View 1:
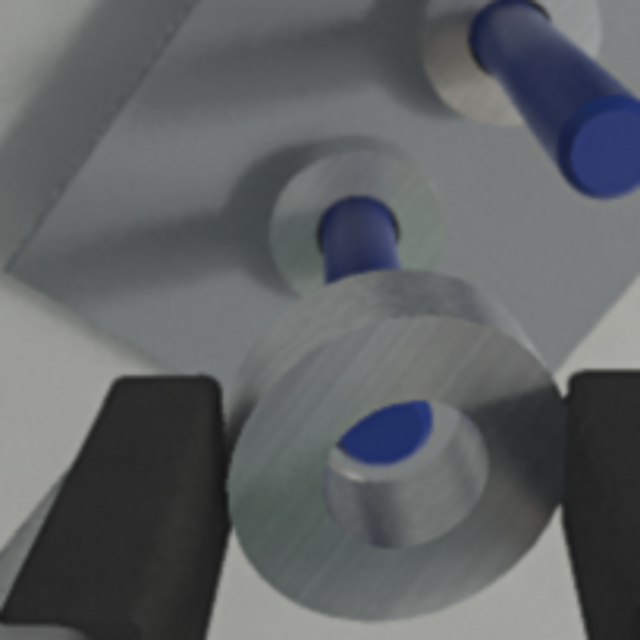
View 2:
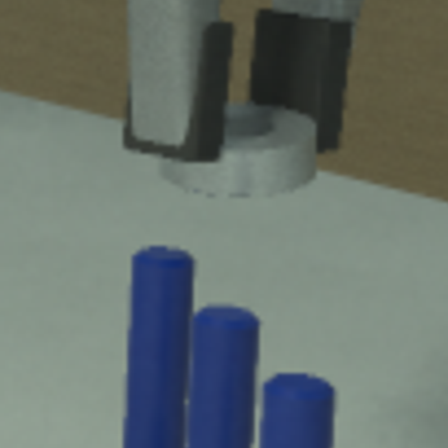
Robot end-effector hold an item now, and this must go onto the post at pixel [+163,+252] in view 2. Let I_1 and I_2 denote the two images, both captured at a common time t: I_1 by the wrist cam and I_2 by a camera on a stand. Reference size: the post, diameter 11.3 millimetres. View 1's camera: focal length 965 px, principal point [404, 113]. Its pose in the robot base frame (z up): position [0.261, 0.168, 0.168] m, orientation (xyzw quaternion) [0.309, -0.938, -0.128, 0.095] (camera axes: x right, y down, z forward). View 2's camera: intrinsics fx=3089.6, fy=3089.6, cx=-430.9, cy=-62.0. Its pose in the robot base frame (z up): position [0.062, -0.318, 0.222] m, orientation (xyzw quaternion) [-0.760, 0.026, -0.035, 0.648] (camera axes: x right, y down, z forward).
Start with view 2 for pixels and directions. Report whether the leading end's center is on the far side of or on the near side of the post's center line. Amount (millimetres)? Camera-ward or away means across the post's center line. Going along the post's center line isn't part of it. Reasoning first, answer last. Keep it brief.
View 2: leading end at [237, 171], post at [163, 252]
View 1: leading end at [386, 414], post at [382, 430]
Let g be the gap along the axis, d the offset away from view 2's camera, and s the offset to the right in view 2
s ≈ 12.1 mm
In view 2 it looks 15.1 mm out along the axis: 0.97 g + 0.25 d = 15.1
In view 1 it looks 0.5 mm across the axis (right is positive): -0.87 d - 0.5 s = 0.5
Solving: g = 17.5 mm, d = -7.5 mm
Answer: near side, 7.5 mm
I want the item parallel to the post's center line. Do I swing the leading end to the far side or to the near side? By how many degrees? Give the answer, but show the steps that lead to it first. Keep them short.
If it were straight, the item would be seen about 77° from end-on
It's seen about 71° from end-on
Its back end leans 77 - 71 = 6° to the near side, so its leading end points to the far side
Answer: near side, 6 degrees
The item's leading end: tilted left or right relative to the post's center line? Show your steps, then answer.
Leading end at [237, 171]
10 mm back along its center line: [236, 117]
If it were straight, that would be at [240, 116]
The difference has a component of 3.3 px left
At about 5.8 px/mm, that's 3.3 / 5.8 = 0.6 mm
Its back end leans asin(0.6 / 10) = 3° that way, so its leading end points right
Answer: right
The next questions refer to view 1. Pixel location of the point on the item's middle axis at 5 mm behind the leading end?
[398, 450]
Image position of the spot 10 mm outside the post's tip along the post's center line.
[390, 493]
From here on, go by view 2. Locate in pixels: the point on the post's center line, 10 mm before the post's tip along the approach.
[166, 199]
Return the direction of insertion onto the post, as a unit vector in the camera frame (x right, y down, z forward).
[-0.02, 0.99, 0.16]
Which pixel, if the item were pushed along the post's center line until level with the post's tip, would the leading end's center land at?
[231, 268]
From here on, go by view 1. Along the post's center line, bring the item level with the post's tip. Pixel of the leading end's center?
[372, 313]
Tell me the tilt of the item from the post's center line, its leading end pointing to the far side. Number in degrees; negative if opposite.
0
